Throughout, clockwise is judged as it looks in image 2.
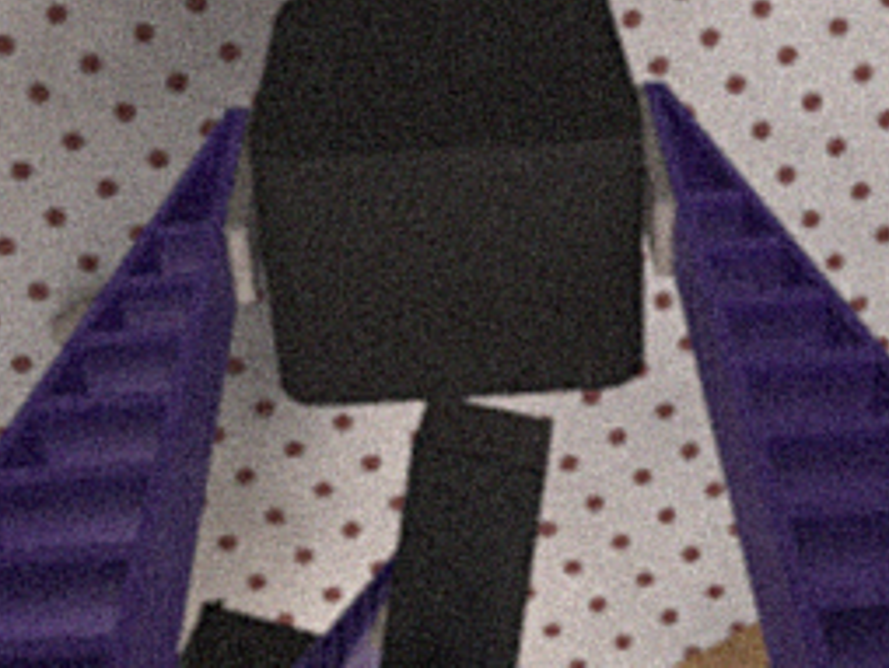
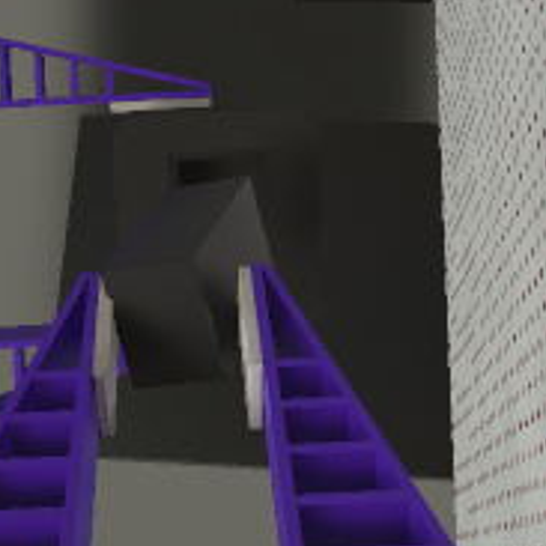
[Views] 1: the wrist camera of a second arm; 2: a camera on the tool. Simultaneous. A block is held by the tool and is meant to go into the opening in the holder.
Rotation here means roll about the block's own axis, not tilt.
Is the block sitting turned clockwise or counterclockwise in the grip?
counterclockwise

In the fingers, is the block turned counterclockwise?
yes
